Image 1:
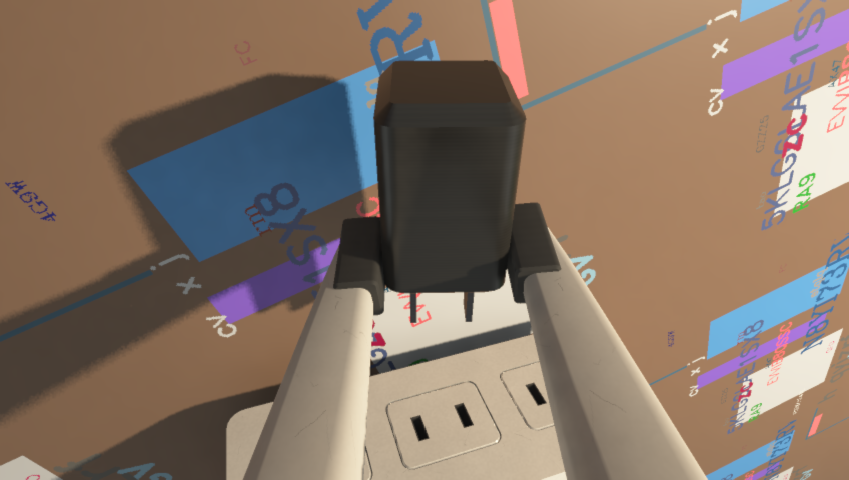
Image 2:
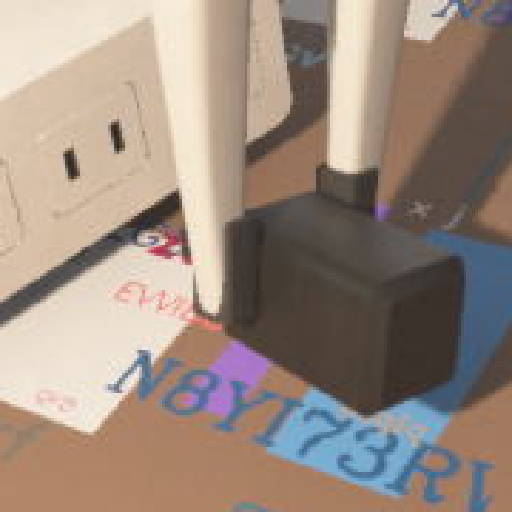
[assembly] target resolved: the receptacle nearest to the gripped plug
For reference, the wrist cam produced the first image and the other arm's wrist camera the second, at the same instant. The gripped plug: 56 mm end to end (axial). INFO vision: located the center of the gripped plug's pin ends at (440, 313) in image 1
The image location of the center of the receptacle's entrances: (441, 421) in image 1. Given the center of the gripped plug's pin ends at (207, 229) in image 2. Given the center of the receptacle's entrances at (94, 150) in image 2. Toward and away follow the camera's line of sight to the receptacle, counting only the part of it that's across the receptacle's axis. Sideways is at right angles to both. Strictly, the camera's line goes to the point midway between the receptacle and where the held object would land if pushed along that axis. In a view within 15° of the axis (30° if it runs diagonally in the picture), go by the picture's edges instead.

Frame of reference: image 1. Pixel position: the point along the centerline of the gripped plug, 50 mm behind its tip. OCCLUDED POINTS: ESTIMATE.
(446, 114)

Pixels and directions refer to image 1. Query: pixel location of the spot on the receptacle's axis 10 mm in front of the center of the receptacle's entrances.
(441, 397)

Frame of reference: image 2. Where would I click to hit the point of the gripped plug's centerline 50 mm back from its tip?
(396, 328)

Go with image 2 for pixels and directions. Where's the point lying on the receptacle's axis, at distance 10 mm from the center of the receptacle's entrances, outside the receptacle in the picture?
(123, 167)

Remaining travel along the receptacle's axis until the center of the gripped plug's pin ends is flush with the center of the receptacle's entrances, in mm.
36.9 mm

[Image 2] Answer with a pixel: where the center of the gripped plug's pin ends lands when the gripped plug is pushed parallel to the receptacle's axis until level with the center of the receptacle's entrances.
(94, 164)

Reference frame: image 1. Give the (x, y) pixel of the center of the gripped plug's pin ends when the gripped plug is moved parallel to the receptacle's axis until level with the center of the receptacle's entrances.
(440, 411)

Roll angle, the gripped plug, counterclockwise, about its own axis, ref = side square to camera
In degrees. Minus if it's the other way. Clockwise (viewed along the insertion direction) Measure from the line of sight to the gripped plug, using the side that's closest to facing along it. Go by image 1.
4

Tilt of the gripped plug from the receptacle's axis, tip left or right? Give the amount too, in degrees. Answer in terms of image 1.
left, 1°

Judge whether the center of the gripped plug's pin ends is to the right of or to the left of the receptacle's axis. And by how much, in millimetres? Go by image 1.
left, 0.4 mm

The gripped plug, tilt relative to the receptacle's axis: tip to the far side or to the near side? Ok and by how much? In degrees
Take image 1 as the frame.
far side, 3°

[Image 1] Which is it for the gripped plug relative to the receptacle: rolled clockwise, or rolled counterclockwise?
clockwise

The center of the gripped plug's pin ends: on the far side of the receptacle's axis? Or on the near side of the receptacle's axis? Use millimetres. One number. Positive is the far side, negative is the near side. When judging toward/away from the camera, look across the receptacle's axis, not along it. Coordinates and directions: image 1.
3.2

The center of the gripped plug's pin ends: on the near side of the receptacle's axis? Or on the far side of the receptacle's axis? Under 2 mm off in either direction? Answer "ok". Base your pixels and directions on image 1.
far side

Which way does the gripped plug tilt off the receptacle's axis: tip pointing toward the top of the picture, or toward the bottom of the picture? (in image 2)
down

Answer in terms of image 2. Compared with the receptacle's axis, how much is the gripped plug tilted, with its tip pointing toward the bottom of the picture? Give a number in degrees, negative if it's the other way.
2
